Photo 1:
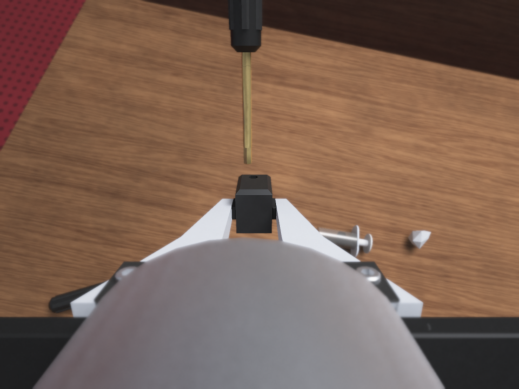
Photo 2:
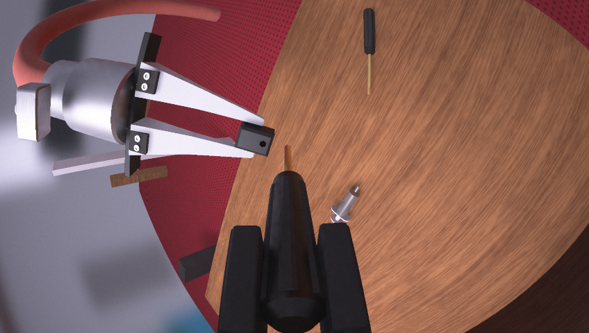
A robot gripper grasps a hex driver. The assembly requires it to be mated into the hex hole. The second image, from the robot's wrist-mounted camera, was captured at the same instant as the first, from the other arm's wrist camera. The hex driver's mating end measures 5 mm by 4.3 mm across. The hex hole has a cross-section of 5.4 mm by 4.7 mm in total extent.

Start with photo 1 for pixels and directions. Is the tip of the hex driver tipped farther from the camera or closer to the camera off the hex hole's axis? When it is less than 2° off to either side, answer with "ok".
Farther
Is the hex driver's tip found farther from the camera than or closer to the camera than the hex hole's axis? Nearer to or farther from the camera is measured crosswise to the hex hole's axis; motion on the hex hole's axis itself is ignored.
Farther
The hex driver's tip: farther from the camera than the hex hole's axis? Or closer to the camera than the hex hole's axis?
Farther
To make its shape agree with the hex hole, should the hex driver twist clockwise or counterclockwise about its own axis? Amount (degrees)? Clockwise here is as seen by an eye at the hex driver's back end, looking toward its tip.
Hard to tell from this view: somewhere between 51° clockwise and 15° clockwise. I'd look again from closer, or from another side.
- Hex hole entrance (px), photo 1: [253, 177]
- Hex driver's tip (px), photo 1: [247, 163]
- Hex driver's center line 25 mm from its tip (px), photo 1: [247, 120]
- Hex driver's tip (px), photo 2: [287, 147]
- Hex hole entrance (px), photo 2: [262, 144]
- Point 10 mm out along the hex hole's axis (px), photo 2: [262, 148]
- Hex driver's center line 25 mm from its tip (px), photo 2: [287, 159]
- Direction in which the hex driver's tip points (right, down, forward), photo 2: [-0.04, -0.37, 0.93]
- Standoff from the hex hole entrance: 2.2 mm
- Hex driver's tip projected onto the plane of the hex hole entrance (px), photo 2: [287, 146]
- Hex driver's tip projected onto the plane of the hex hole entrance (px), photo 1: [247, 166]
